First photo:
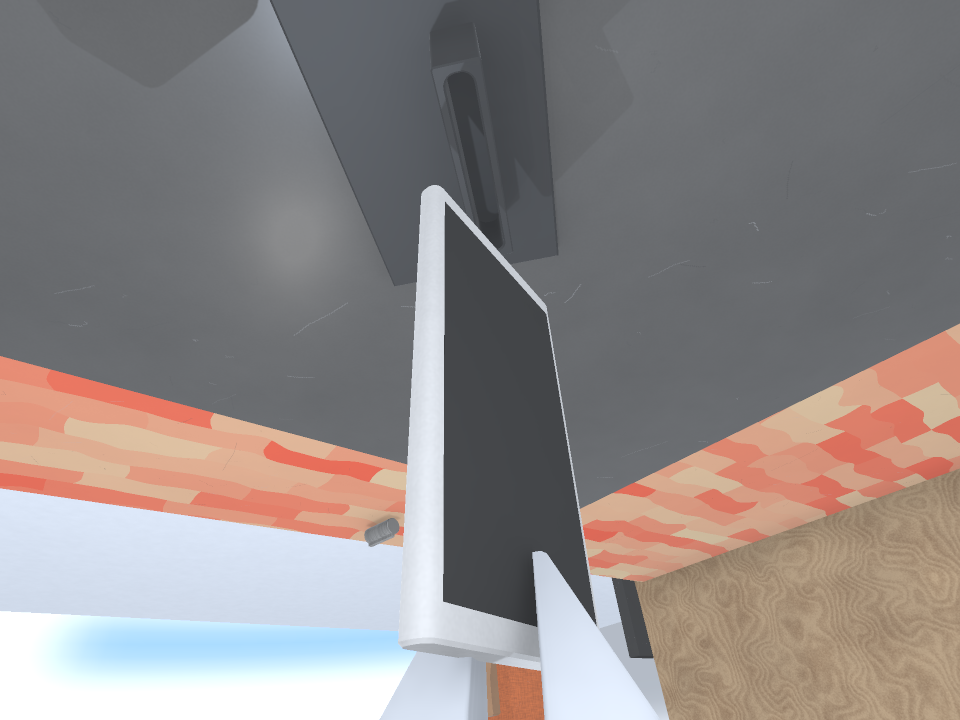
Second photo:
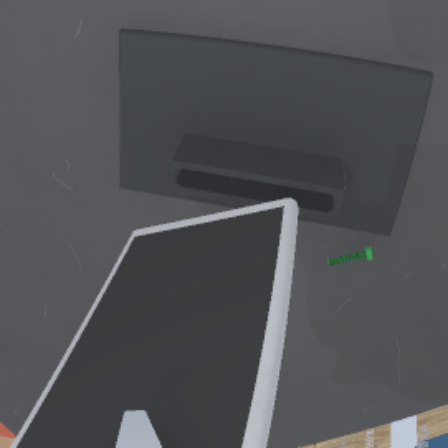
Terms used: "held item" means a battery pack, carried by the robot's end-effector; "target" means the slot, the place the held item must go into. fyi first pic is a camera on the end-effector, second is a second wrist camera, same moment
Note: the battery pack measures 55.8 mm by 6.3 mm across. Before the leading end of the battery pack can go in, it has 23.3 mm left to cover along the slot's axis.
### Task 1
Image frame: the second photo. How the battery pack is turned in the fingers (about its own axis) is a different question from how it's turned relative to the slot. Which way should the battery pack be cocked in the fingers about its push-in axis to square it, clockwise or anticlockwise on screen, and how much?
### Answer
clockwise, 22.8°
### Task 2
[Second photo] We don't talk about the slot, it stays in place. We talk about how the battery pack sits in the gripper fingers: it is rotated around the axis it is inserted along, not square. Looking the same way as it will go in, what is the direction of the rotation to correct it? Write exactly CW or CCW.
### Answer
CW
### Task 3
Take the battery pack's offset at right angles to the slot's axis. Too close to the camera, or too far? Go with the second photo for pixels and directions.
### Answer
Too far.
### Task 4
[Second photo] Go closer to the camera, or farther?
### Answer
Closer.
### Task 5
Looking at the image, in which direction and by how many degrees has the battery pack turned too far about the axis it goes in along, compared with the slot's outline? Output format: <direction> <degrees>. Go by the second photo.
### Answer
counterclockwise 24.9
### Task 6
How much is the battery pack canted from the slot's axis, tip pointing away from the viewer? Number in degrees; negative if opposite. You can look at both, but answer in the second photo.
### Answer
2.2
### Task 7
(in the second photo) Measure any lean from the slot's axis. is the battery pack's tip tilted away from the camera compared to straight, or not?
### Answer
yes
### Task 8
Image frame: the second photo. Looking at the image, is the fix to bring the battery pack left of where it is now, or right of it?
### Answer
The fix is to bring it right.
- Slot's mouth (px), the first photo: (478, 175)
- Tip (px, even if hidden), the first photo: (491, 257)
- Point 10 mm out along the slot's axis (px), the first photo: (481, 195)
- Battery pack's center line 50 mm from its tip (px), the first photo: (503, 407)
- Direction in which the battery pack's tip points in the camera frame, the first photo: [-0.05, -0.79, 0.61]
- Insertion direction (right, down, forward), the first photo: [-0.09, -0.78, 0.61]
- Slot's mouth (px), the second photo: (254, 191)
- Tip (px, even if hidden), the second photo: (212, 222)
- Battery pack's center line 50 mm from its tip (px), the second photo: (175, 328)
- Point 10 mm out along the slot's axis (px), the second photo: (251, 206)
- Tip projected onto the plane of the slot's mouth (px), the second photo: (223, 185)
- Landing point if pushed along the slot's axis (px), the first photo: (484, 207)
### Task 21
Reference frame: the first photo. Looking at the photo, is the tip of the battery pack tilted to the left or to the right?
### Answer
To the right.
